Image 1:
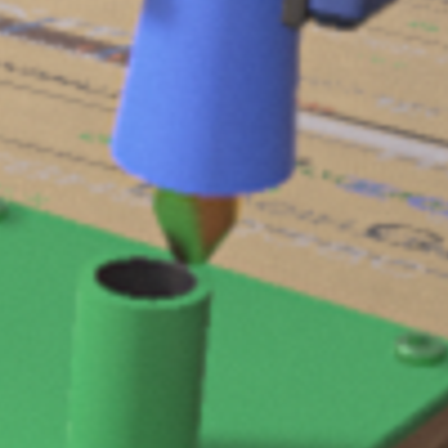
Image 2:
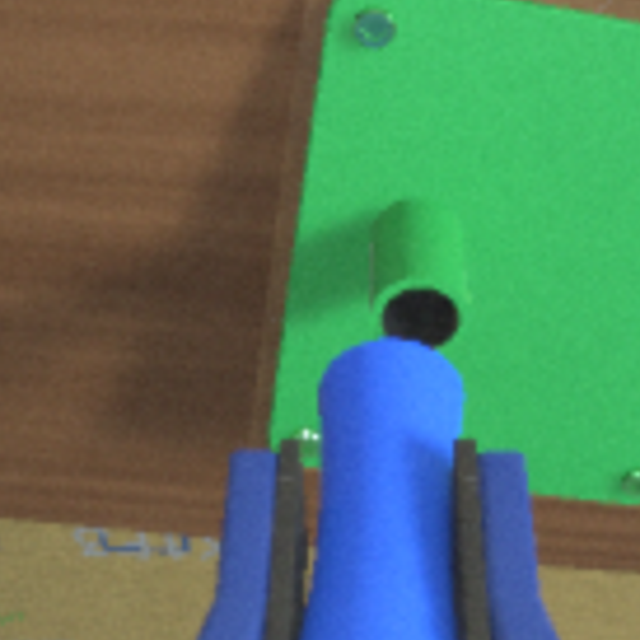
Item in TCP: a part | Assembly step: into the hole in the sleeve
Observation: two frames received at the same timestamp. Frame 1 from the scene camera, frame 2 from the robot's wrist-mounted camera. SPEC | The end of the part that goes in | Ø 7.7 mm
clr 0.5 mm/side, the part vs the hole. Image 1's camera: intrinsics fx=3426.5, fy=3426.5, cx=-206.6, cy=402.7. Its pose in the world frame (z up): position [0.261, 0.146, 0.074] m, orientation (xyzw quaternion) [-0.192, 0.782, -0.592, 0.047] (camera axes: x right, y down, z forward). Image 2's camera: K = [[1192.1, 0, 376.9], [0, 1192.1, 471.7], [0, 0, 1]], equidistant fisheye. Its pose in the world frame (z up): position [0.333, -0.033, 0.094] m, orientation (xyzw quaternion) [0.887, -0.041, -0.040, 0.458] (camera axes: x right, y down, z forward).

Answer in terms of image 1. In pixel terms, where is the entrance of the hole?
(145, 278)
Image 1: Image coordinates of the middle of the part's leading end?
(190, 258)
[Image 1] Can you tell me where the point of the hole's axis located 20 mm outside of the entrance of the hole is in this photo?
(162, 59)
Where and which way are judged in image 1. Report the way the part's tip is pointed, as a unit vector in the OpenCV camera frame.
[-0.06, 0.88, 0.47]
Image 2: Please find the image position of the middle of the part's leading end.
(393, 344)
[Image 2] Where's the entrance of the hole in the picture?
(420, 319)
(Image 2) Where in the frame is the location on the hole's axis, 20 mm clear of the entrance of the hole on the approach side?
(425, 434)
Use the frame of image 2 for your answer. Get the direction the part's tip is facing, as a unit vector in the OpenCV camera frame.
[0.04, -0.68, 0.73]
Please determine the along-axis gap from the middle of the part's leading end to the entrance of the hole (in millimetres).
1.7 mm
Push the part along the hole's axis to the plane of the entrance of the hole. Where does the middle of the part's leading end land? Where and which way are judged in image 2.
(393, 335)
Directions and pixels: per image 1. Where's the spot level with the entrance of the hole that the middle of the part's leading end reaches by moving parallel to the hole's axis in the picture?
(188, 276)
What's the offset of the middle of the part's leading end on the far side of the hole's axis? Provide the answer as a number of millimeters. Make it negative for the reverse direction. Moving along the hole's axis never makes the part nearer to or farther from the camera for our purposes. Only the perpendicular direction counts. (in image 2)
2.1
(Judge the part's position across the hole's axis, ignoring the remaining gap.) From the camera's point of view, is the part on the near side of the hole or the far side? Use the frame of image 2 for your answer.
The far side.
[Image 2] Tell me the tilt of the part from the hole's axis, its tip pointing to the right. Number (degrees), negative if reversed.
2
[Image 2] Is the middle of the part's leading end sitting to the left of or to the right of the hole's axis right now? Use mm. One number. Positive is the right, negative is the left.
-3.1
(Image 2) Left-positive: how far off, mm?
3.1 mm
